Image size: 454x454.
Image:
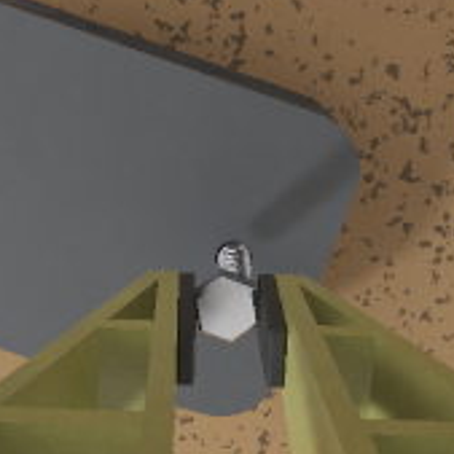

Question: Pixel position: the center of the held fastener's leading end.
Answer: x=235, y=258
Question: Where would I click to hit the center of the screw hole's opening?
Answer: x=233, y=258
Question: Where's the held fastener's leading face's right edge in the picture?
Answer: x=252, y=256
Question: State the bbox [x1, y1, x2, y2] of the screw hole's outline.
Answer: [215, 240, 251, 275]
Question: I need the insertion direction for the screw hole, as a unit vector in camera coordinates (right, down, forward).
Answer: [0.03, -0.30, 0.95]
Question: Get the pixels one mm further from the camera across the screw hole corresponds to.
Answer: 5.3
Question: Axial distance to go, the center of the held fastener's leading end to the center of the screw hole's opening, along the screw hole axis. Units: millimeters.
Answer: 3.7 mm
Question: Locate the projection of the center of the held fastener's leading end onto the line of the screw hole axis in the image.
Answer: x=234, y=265
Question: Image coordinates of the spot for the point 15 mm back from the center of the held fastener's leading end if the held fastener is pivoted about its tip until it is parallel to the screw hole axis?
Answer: x=240, y=288
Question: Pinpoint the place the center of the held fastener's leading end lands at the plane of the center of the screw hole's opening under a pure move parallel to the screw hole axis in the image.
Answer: x=234, y=251
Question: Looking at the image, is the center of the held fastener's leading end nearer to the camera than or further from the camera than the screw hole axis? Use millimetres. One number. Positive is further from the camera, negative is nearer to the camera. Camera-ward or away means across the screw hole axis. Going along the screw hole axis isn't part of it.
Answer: -1.2
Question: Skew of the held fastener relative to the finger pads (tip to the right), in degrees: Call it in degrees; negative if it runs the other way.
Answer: +6
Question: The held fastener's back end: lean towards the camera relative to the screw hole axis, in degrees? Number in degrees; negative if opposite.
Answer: +1
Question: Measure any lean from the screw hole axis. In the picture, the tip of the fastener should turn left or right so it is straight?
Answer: left
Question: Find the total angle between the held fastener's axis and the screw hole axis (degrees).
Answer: 6
